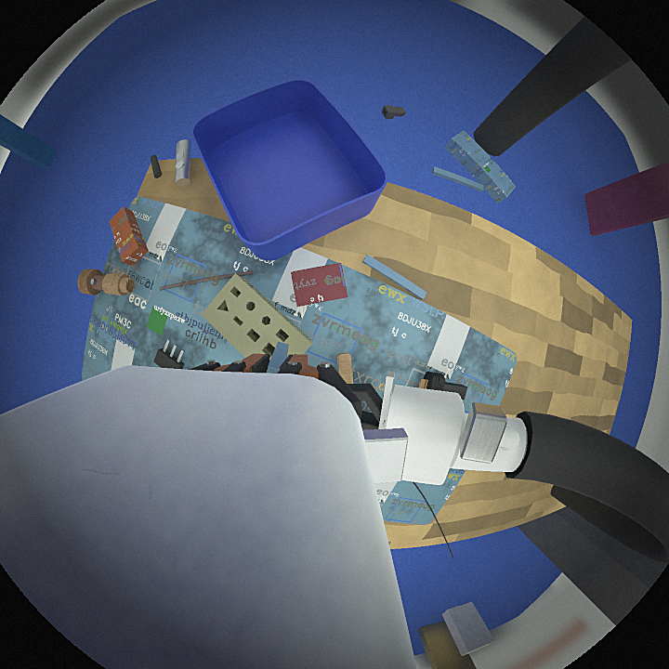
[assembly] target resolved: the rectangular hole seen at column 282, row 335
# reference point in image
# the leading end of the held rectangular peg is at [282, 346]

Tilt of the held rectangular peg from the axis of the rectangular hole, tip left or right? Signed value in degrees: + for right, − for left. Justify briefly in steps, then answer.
Tip at [282, 346]
50 mm back along its center line: [278, 359]
If it were straight, that would be at [272, 354]
The difference has a component of 5.9 px right
At about 1.49 px/mm, that's 5.9 / 1.49 = 4.0 mm
Its tail end leans asin(4.0 / 50) = 5° that way, so its tip points left
Final answer: -5
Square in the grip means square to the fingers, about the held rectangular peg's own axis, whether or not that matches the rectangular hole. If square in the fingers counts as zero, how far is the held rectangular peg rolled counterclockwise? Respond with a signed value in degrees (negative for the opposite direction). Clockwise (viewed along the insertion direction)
-16
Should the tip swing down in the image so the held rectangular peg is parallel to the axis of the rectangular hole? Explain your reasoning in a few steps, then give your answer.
Tip at [282, 346]
50 mm back along its center line: [278, 359]
If it were straight, that would be at [272, 354]
The difference has a component of 5.2 px down in the image
At about 1.5 px/mm, that's 5.2 / 1.5 = 3.5 mm
Its tail end leans asin(3.5 / 50) = 4° that way, so its tip points up in the image
Final answer: yes
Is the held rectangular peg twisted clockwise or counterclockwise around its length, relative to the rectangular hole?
counterclockwise
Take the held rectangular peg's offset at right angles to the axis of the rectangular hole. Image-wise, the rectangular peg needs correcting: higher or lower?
Higher
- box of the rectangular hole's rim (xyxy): [275, 328, 289, 342]
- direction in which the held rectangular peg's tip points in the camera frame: [-0.16, -0.13, 0.98]
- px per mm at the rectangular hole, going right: 1.0
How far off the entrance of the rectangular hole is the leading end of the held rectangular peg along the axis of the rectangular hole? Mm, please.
Unclear when looking along the axis: roughly 10 to 36 mm. A side view would help.
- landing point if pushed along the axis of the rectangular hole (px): [286, 343]
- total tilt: 6 deg
